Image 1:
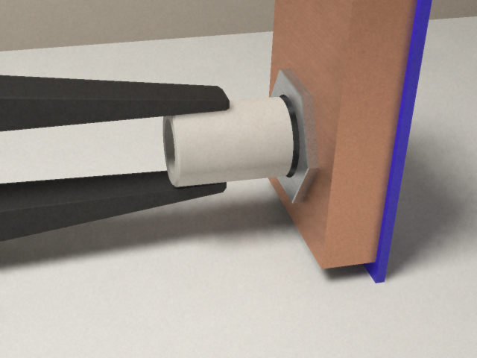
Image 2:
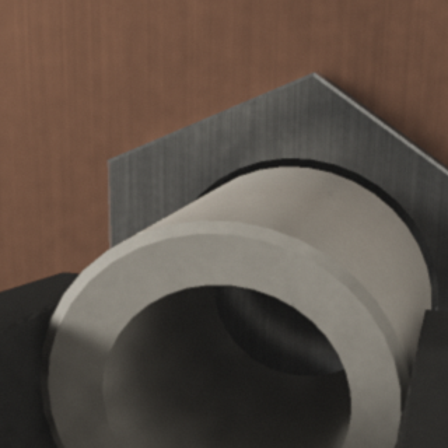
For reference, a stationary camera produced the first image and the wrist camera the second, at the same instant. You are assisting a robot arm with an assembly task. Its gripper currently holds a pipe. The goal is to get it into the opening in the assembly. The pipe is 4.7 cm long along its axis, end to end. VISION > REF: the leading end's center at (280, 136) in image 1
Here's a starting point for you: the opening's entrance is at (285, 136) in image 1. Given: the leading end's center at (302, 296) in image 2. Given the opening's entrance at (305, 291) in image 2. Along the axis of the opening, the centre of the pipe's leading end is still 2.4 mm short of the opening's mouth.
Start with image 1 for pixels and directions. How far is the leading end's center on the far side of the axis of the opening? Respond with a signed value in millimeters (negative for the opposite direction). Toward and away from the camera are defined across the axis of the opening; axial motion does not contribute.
0
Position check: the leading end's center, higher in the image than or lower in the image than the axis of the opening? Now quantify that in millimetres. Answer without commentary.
0 mm
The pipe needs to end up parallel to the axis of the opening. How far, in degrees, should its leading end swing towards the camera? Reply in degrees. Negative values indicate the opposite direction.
0
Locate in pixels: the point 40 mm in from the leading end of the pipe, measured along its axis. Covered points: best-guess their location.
(186, 144)
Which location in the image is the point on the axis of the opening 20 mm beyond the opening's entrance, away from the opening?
(239, 140)
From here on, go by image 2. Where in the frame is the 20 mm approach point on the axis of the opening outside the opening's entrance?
(281, 327)
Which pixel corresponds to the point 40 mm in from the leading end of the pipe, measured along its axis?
(244, 380)
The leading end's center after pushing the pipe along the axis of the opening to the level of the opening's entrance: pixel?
(305, 292)
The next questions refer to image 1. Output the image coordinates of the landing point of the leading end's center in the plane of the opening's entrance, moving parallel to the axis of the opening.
(285, 136)
